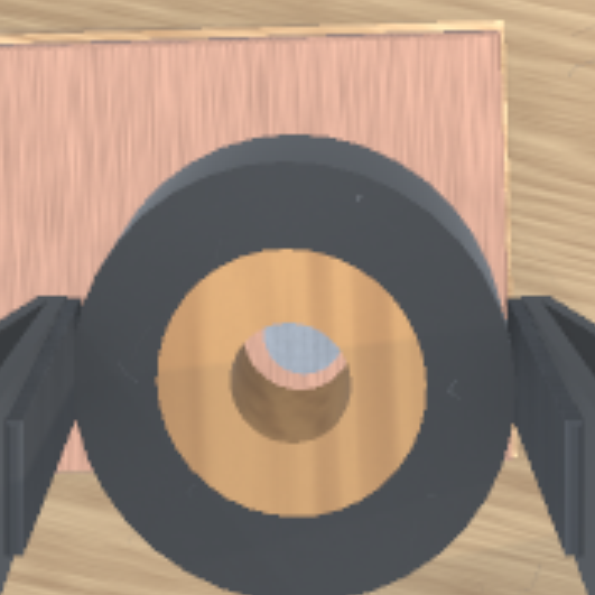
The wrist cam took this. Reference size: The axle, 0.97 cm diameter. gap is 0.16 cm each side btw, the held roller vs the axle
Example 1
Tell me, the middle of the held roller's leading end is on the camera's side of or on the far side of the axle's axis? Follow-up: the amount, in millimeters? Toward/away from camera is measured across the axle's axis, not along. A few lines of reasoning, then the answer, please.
Leading end at (298, 334), axle at (304, 333)
Gap along the axis ≈ 4.2 mm
Pushed straight on, it lands at (298, 320)
Its miss has a component of 13.1 px towards the camera
Scale that way ≈ 8.37 px/mm
Offset = 13.1 / 8.37 = 1.6 mm
=> camera's side, 1.6 mm
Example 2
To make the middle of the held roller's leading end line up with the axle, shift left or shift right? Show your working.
Leading end at (298, 334), axle at (304, 333)
Gap along the axis ≈ 4.2 mm
Pushed straight on, it lands at (298, 320)
Its miss has a component of 5.6 px left
Scale that way ≈ 8.37 px/mm
Offset = 5.6 / 8.37 = 0.7 mm
=> right
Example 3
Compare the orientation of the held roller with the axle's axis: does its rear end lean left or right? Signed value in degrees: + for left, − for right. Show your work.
Leading end at (298, 334)
10 mm back along its center line: (291, 374)
If it were straight, that would be at (298, 372)
The difference has a component of 7.0 px left
At about 9.3 px/mm, that's 7.0 / 9.3 = 0.8 mm
Its rear end leans asin(0.8 / 10) = 5° that way, so its leading end points right
=> 5
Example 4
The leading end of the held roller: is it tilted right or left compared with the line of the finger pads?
right
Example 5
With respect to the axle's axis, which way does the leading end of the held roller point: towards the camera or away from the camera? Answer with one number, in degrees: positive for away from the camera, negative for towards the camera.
-1
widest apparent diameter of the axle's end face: 81 px
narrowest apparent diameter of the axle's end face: 81 px
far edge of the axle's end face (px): (304, 374)
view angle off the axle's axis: 22°
